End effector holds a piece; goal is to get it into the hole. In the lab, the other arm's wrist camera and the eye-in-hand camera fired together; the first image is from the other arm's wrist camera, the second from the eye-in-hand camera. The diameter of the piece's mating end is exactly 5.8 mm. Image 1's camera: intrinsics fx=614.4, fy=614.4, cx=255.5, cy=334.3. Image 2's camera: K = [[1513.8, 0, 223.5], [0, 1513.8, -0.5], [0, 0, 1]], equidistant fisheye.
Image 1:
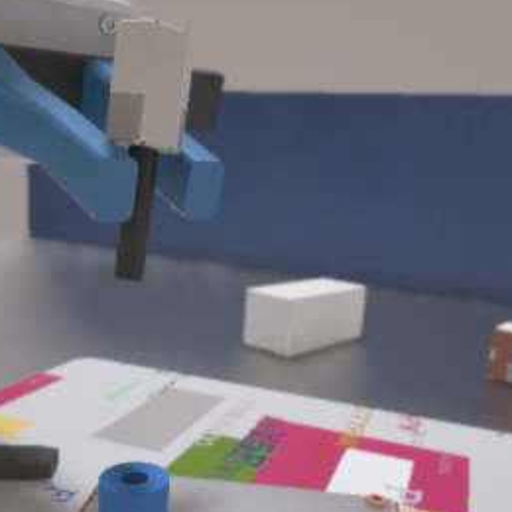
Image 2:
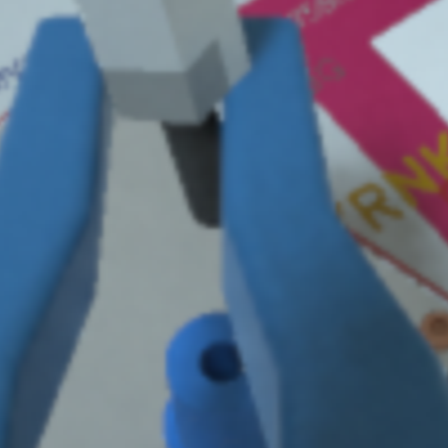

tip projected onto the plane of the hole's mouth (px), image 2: [233, 372]
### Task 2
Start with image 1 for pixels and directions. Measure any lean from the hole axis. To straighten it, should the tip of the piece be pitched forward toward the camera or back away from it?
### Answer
The tip should be pitched back away from the camera.
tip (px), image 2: [216, 205]
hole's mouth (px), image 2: [221, 361]
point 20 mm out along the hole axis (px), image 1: [136, 389]
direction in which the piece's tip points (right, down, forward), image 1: [-0.15, 0.97, 0.18]
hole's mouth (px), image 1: [134, 477]
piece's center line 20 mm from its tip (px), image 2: [183, 99]
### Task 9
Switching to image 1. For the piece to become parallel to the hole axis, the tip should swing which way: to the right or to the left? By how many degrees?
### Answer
5.4° right
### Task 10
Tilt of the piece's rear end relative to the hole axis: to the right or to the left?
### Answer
right
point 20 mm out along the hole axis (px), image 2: [212, 291]
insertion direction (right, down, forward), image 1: [-0.07, 0.97, 0.24]
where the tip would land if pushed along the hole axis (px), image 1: [124, 475]
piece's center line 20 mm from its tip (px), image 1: [140, 176]
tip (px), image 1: [128, 278]
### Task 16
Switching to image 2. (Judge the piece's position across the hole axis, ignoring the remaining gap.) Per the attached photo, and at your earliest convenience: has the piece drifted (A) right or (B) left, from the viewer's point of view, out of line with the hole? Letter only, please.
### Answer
A
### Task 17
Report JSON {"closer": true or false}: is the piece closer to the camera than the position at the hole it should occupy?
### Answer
{"closer": true}
